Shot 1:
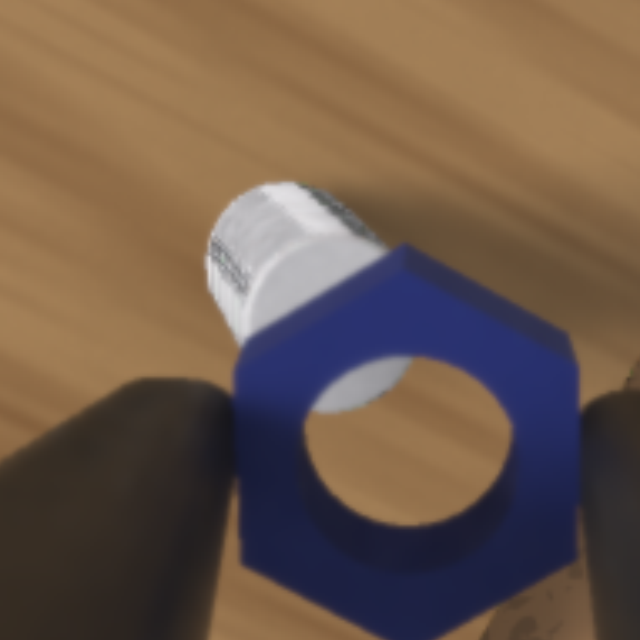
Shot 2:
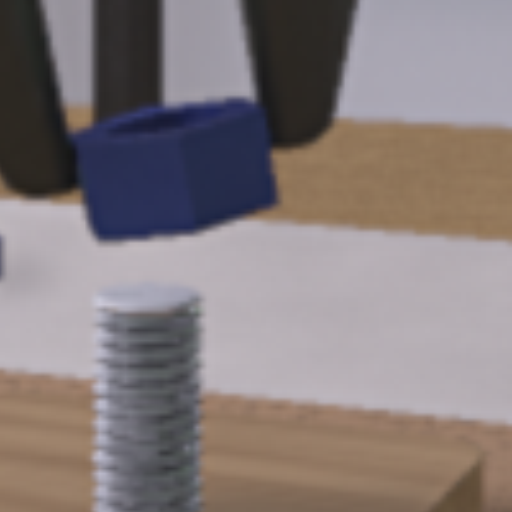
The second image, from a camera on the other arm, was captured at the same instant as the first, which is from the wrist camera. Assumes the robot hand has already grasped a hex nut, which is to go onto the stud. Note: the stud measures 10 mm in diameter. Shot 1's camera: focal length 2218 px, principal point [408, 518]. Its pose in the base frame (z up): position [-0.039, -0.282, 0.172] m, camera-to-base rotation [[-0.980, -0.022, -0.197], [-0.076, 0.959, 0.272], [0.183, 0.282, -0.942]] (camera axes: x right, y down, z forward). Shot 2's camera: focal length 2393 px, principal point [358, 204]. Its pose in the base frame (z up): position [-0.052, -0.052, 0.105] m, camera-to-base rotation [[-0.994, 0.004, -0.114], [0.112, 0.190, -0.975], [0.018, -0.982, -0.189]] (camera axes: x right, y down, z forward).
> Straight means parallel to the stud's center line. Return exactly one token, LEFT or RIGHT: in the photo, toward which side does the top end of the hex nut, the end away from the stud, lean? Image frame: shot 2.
LEFT
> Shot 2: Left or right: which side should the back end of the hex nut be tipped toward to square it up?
Right
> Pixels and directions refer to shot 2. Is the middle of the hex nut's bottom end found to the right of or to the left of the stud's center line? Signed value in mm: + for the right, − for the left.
+3.0
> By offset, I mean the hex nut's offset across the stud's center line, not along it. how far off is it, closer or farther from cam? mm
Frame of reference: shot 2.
closer, 3.3 mm
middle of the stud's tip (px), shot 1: [333, 325]
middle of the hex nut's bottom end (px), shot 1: [408, 425]
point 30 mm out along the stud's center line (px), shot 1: [446, 474]
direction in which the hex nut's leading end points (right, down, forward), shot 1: [0.01, -0.27, 0.96]
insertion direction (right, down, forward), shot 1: [-0.18, -0.28, 0.94]
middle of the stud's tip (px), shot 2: [148, 294]
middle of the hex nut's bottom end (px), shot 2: [182, 216]
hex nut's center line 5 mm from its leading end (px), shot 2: [171, 160]
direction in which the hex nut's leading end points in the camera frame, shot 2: [0.17, 0.96, 0.20]
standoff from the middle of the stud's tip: 7.7 mm
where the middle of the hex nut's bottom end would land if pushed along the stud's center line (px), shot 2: [182, 302]
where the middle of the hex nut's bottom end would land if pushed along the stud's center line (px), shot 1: [382, 390]
